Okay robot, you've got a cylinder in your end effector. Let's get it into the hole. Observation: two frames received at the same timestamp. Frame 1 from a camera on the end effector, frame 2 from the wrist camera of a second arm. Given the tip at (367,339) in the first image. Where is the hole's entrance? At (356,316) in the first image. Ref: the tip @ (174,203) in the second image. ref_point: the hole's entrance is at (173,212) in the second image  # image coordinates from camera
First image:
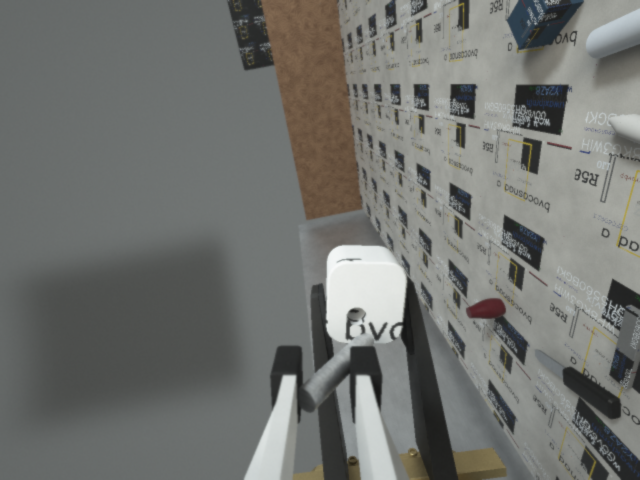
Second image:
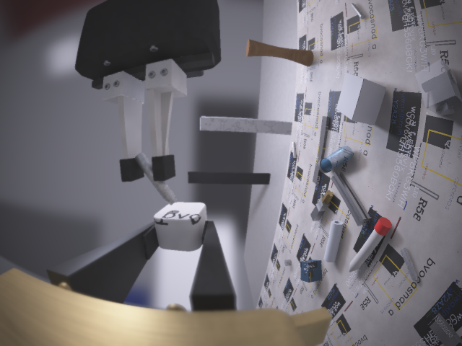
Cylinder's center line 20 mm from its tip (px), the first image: (341,365)
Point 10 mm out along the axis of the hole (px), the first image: (359,329)
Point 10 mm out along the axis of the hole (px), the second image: (171,198)
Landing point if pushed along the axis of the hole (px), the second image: (175,215)
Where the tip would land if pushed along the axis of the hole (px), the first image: (365,328)
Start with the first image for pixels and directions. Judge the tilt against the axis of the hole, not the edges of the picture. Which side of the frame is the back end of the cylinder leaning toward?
Left
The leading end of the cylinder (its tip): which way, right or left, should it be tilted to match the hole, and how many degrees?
Left, 34°
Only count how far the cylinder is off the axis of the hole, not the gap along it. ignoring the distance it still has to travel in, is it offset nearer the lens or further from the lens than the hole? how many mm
further from the lens, 6 mm
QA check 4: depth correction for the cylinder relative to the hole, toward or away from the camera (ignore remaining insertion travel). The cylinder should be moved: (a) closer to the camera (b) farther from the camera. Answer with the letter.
a
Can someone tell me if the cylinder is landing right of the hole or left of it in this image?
It's landing right of it.
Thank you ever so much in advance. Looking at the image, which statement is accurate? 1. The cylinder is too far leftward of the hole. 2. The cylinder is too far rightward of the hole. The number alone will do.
2
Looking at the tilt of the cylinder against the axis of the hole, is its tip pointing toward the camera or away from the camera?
Away
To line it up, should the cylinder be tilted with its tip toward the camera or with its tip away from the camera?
Tilt it 9° with its tip toward the camera.
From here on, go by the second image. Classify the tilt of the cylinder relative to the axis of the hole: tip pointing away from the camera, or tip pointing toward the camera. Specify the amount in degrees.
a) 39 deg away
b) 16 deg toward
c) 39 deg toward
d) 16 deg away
b
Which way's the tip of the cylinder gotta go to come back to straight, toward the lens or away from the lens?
Away
